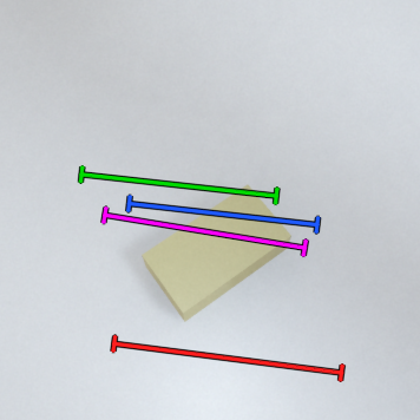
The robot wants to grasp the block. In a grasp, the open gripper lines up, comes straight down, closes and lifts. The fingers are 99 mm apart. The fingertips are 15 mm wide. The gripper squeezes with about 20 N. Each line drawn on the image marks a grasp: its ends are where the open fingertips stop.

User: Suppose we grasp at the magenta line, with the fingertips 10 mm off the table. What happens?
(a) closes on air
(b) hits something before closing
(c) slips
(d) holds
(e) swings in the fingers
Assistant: d
